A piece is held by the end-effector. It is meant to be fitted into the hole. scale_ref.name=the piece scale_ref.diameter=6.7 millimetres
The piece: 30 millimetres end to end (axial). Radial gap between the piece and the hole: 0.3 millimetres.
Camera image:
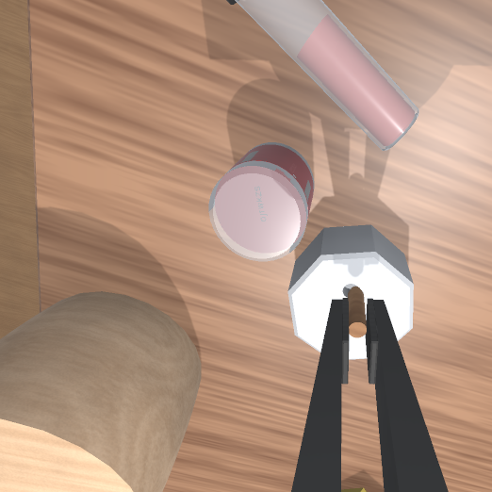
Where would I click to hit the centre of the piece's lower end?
(355, 291)
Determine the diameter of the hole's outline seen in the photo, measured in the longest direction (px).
16
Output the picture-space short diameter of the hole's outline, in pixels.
14
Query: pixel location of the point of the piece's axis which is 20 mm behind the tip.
(356, 315)
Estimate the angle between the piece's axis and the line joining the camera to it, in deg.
27.5
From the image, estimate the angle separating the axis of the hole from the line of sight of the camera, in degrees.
27.5
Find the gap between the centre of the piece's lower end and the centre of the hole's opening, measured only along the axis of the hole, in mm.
9
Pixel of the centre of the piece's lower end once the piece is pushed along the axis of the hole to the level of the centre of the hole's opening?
(355, 280)
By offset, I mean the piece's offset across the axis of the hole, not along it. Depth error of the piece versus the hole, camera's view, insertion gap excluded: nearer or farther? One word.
nearer
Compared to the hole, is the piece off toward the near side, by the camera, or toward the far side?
Toward the near side, 5 mm.
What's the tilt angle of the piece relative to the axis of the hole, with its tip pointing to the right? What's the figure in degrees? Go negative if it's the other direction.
0.0
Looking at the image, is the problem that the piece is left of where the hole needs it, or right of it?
It's right of it.
